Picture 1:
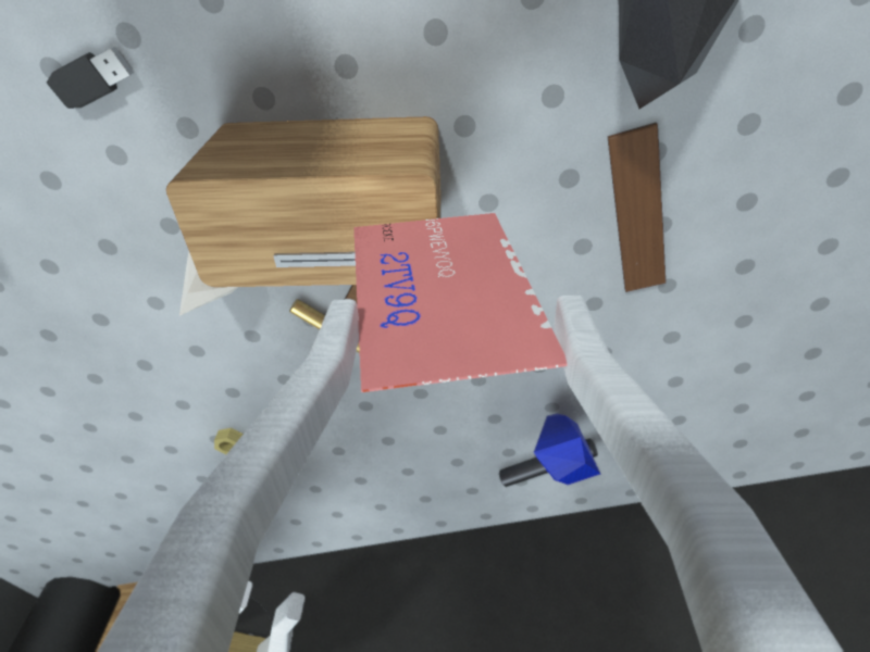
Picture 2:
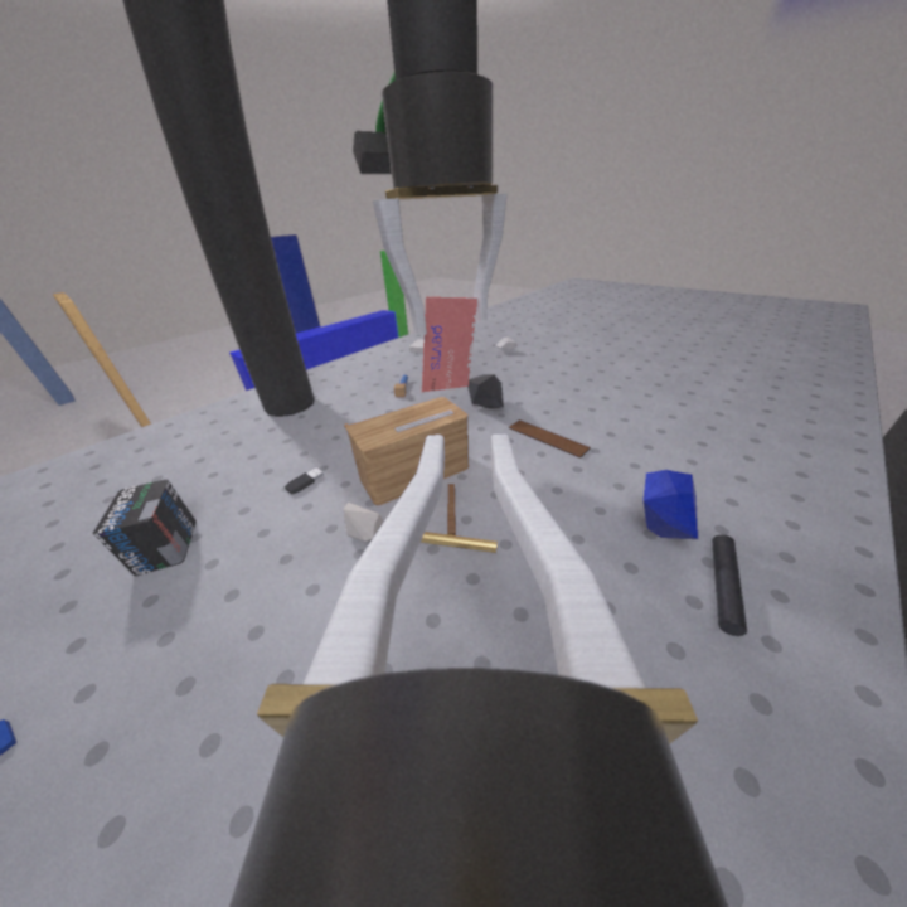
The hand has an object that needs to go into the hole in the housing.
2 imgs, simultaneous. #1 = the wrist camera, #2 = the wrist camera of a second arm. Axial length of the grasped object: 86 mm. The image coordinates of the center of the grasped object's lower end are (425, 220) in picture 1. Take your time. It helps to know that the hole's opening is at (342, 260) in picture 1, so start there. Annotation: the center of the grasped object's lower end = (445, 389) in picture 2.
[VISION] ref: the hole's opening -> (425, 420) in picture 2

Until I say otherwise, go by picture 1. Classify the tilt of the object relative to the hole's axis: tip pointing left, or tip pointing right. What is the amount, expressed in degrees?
9 degrees left
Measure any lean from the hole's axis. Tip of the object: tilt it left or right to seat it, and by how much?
Right by 9°
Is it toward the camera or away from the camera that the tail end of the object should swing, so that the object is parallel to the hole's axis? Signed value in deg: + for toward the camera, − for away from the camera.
-3
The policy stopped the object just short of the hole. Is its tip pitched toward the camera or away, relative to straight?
Its tip is pitched away from the camera.
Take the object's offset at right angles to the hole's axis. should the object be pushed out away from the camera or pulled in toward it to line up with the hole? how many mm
pushed out away from the camera, 33.1 mm
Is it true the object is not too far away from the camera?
Yes
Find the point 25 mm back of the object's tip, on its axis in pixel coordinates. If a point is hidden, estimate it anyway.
(434, 254)
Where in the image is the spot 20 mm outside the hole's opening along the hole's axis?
(335, 287)
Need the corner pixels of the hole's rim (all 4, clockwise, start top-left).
(282, 260), (403, 257), (403, 260), (283, 262)
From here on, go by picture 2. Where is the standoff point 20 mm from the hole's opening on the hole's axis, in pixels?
(423, 401)
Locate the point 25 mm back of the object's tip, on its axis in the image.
(447, 365)
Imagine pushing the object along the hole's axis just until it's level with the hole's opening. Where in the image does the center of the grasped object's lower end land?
(446, 399)
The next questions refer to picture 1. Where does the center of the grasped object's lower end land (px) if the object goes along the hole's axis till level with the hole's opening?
(426, 206)
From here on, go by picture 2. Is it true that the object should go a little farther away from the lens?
No
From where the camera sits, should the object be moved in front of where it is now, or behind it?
in front
